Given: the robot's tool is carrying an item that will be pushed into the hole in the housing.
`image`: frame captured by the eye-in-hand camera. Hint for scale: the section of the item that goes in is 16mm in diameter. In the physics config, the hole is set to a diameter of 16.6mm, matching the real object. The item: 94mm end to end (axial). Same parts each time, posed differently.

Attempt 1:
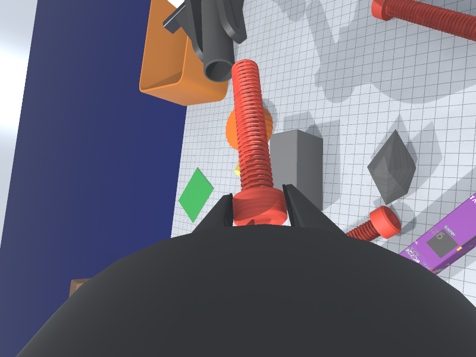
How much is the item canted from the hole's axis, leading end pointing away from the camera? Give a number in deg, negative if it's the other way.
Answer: 0
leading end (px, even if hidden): (244, 68)
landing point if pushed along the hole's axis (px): (244, 63)

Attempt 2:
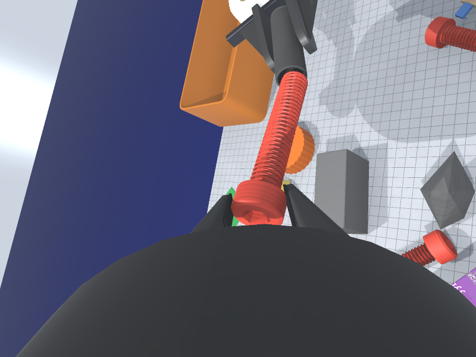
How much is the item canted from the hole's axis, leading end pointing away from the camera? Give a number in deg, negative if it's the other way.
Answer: 5
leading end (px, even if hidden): (294, 81)
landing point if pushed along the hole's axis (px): (294, 76)

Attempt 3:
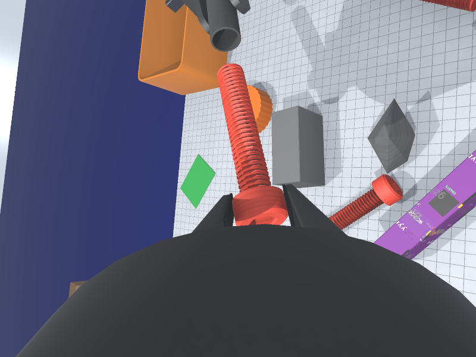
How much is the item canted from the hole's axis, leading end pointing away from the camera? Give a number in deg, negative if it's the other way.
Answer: 1
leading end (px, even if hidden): (230, 72)
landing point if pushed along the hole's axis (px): (225, 40)

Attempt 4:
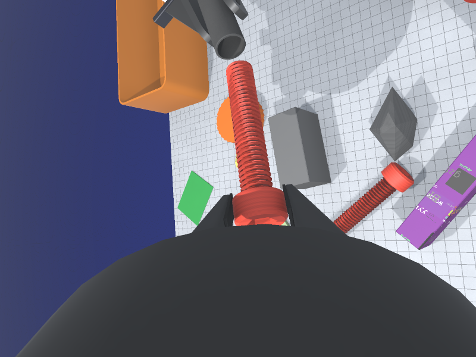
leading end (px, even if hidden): (239, 69)
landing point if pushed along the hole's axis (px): (230, 47)

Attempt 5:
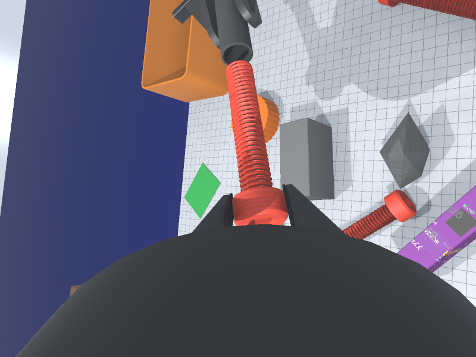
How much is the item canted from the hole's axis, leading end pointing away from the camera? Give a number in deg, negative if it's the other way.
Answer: 0
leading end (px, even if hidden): (239, 69)
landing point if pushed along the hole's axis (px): (237, 55)

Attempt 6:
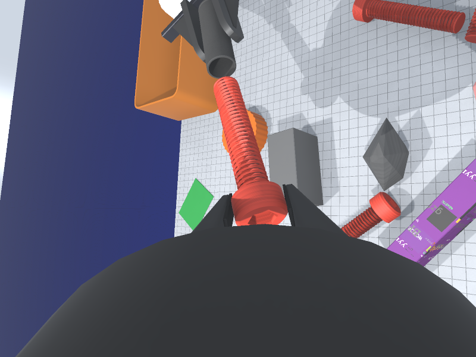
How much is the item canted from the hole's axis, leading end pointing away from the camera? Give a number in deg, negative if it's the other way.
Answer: 5
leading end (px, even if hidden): (225, 86)
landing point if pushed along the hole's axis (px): (222, 65)

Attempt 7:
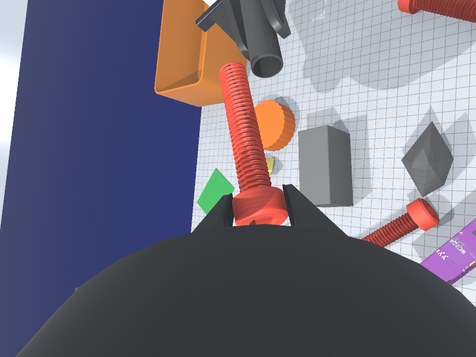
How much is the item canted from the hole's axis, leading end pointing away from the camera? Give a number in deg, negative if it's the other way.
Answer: 0
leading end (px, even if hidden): (232, 71)
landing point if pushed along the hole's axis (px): (231, 67)

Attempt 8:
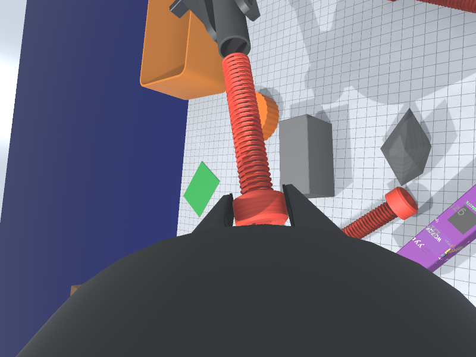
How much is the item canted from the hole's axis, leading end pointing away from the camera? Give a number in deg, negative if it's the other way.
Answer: -5
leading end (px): (235, 61)
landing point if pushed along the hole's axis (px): (233, 46)
